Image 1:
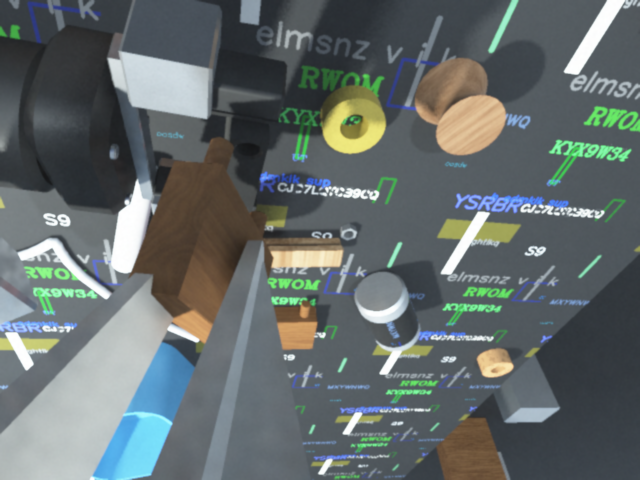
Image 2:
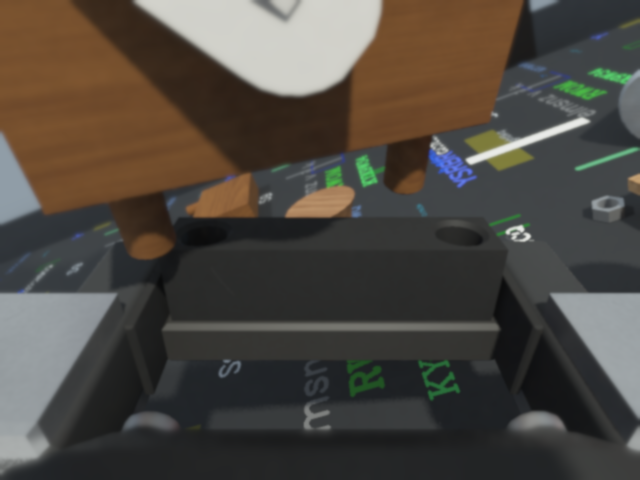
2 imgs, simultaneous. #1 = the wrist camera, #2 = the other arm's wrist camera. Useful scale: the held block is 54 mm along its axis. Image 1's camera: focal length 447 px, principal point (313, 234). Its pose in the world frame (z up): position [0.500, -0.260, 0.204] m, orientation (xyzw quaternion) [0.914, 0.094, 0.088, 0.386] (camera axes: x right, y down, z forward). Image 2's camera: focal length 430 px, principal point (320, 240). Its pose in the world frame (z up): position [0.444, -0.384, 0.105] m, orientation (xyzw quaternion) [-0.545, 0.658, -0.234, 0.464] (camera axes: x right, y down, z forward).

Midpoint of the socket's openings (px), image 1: (242, 184)
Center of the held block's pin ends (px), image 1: (243, 183)
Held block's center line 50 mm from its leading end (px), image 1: (202, 315)
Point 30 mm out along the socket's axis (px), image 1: (238, 257)
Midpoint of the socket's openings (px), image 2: (331, 232)
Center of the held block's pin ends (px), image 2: (288, 212)
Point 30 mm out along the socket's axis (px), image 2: (334, 49)
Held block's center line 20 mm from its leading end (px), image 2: (281, 101)
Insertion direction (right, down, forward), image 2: [0.00, 0.88, 0.48]
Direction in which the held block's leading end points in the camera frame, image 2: [0.00, 0.76, 0.66]
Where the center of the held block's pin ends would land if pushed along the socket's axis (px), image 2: (289, 232)
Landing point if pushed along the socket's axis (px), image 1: (243, 174)

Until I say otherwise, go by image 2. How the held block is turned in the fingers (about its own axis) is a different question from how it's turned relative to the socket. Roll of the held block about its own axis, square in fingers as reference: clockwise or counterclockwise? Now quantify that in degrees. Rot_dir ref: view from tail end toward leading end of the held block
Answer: Counterclockwise, 10.7 degrees

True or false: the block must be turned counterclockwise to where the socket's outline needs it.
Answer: False

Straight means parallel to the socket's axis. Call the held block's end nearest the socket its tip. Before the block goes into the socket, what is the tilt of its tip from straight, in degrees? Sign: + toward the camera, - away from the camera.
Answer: -12.1°

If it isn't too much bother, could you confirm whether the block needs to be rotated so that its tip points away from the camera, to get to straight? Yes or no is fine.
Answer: No

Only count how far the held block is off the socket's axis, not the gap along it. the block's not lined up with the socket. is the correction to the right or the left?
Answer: to the right
